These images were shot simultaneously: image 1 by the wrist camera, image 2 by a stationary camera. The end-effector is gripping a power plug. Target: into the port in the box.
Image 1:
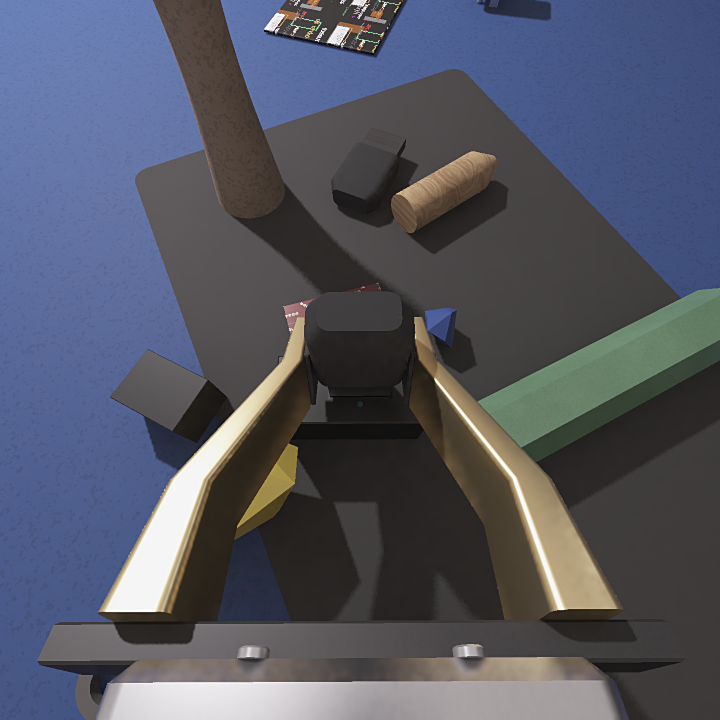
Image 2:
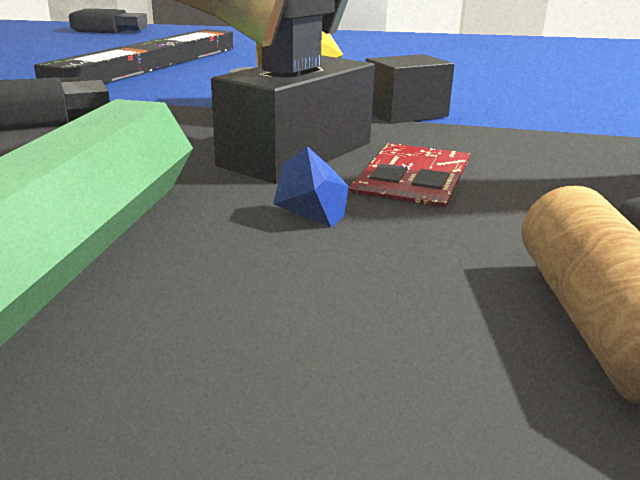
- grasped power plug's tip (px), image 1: (360, 382)
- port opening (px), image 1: (360, 383)
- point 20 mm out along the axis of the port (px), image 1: (360, 364)
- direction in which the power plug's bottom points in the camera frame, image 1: [0.00, 0.39, 0.92]
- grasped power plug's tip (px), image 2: (295, 67)
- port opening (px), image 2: (295, 71)
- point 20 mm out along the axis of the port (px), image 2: (295, 10)
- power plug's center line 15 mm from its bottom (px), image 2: (295, 22)
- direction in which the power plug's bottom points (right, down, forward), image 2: [-0.02, 0.90, 0.44]
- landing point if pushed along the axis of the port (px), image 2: (295, 71)
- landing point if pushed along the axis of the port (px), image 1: (360, 383)
